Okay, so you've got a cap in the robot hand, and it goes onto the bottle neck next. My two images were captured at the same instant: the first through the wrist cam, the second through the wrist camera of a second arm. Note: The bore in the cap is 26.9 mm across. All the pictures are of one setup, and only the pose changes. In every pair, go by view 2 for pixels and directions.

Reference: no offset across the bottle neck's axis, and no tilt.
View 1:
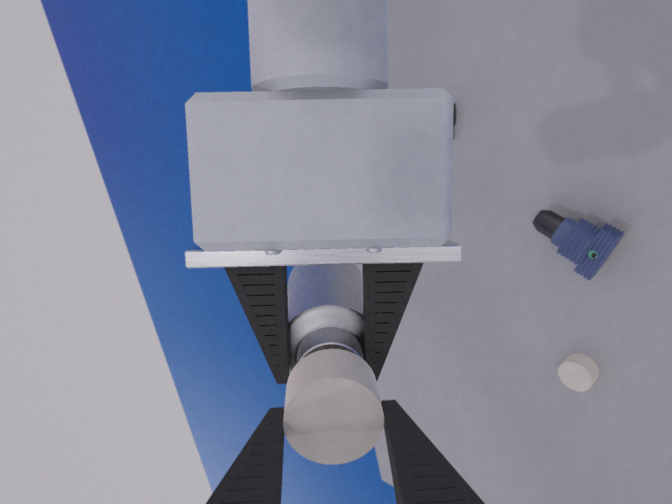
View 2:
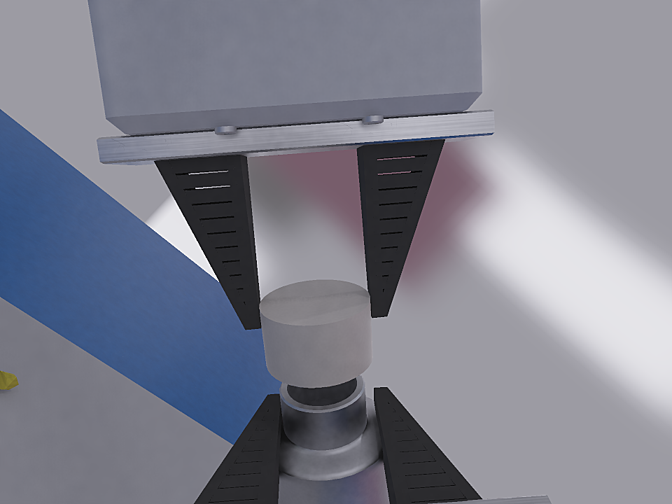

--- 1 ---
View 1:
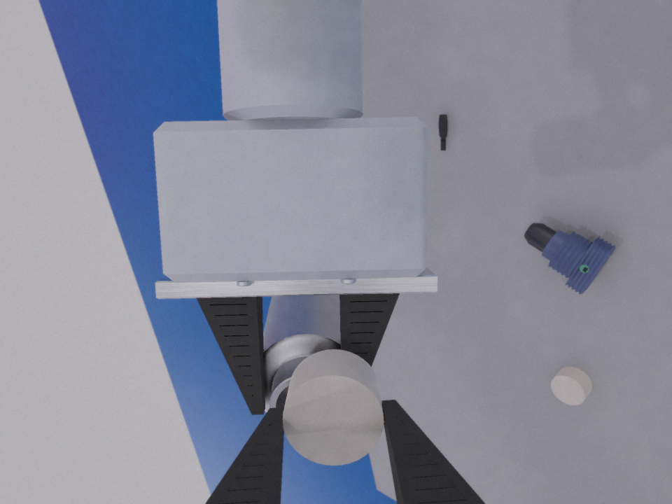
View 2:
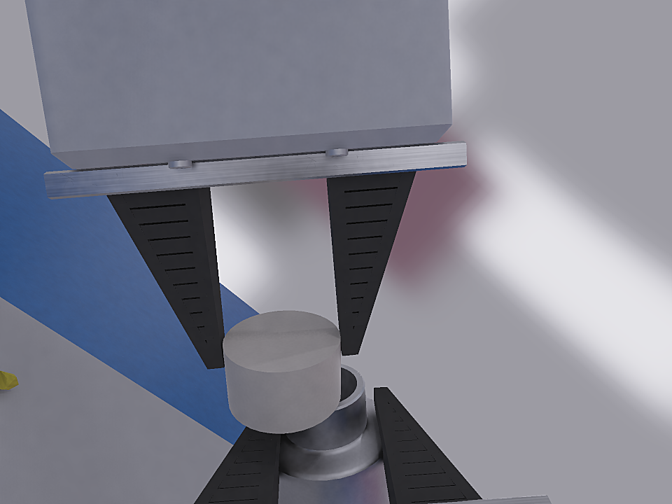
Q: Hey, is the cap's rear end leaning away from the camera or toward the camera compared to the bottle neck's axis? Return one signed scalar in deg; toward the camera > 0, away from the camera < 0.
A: 3
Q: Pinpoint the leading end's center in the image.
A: [285, 394]
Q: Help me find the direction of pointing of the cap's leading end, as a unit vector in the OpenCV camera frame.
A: [0.00, 0.93, 0.36]

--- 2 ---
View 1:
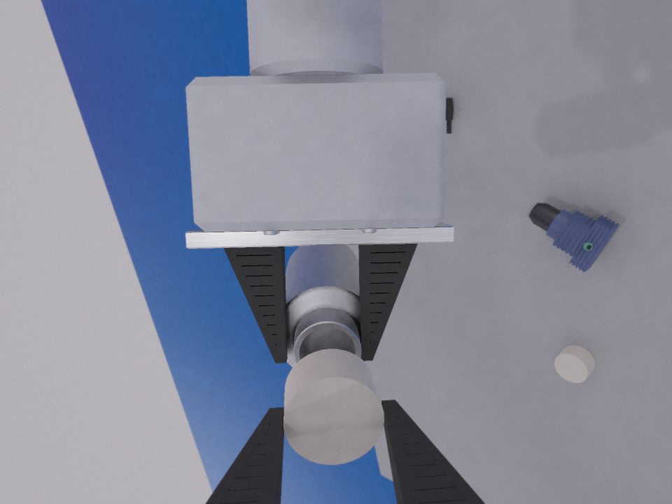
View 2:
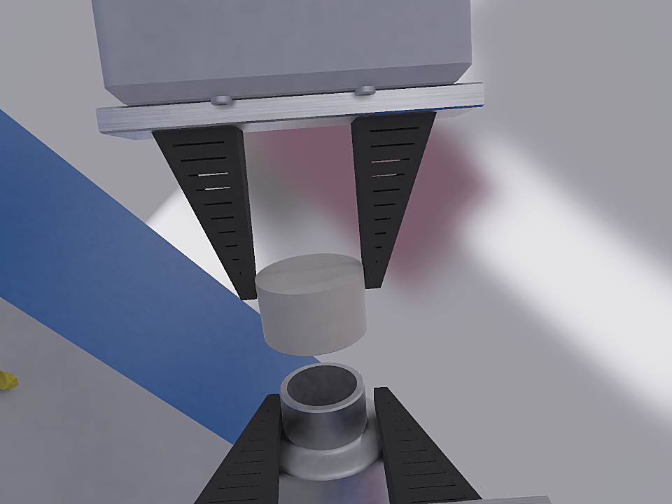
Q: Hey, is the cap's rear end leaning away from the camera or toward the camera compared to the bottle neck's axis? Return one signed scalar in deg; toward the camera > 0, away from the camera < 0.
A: 0
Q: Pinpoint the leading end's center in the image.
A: [316, 328]
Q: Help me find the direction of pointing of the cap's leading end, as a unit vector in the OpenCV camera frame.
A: [0.10, 0.94, 0.32]

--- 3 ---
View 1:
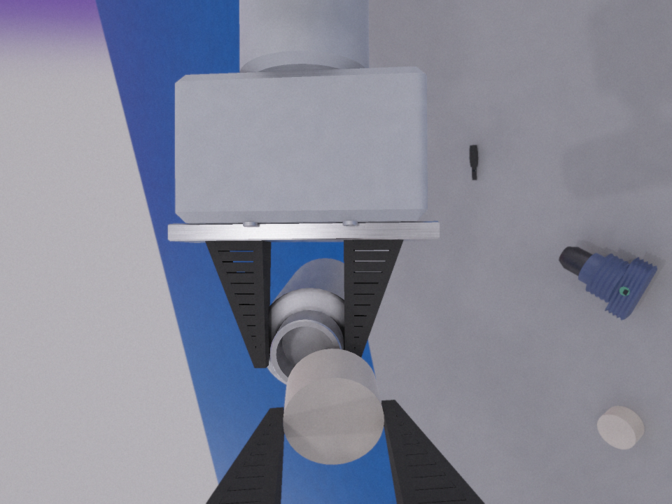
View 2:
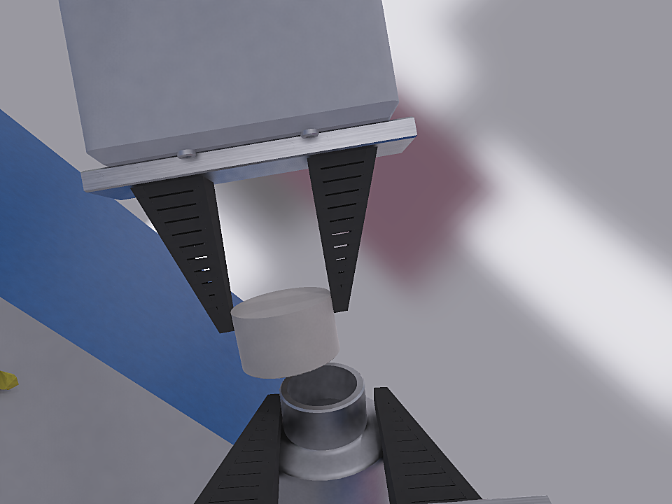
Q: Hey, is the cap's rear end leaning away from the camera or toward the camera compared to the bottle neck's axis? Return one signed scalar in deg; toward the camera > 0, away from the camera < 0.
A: -9
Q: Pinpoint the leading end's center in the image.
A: [291, 356]
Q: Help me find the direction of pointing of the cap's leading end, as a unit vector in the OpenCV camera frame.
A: [0.16, 0.97, 0.17]

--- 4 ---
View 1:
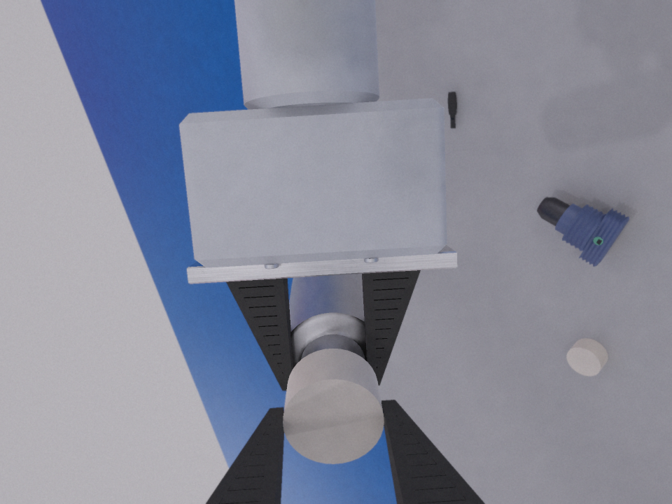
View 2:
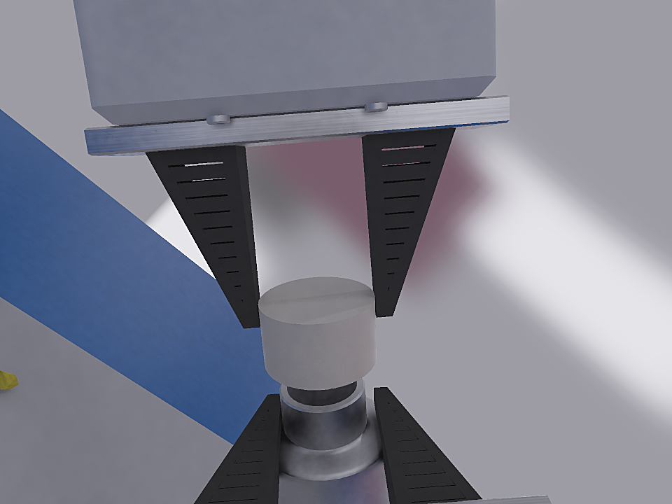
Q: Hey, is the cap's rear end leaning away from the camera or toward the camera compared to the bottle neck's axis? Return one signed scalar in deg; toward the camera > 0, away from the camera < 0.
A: 0
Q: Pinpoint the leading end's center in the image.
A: [320, 358]
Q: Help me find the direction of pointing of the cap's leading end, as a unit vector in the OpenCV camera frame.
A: [0.05, 0.95, 0.31]

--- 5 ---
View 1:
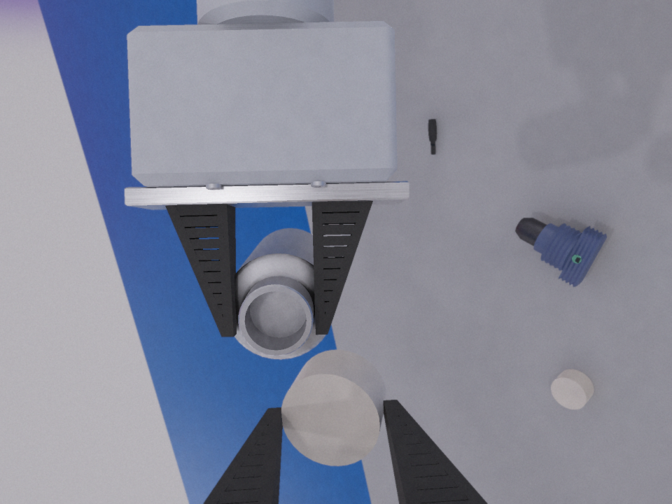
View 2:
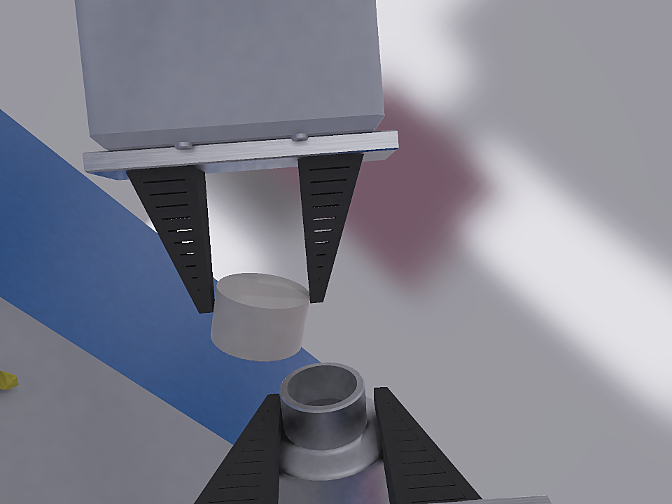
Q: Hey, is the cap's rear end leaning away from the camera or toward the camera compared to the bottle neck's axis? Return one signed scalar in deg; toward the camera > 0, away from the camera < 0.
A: 0
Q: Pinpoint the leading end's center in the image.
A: [257, 338]
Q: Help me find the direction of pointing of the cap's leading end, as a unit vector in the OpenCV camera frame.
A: [-0.18, 0.95, 0.27]
